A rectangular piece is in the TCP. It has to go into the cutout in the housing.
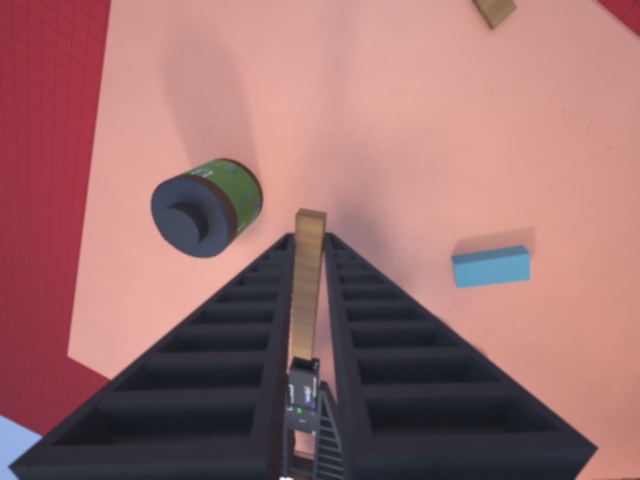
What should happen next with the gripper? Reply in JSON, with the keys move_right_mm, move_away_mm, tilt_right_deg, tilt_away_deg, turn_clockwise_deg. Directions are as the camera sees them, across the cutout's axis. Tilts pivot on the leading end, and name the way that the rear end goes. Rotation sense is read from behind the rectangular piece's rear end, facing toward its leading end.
{"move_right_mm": 1.3, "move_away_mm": -1.1, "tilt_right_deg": -2, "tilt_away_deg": 5, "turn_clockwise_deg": -1}
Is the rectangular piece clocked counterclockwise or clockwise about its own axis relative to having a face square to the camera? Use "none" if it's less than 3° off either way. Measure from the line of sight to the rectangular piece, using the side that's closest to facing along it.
clockwise
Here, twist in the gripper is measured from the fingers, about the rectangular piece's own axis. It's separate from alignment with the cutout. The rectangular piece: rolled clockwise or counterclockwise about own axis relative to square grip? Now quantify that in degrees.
clockwise, 15°
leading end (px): [302, 352]
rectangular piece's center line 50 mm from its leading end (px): [306, 287]
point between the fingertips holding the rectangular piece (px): [309, 239]
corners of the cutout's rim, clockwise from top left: [296, 357], [315, 360], [313, 371], [293, 367]
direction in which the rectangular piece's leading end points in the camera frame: [-0.07, 0.84, 0.54]
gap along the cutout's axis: 9 mm
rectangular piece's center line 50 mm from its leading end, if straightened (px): [302, 282]
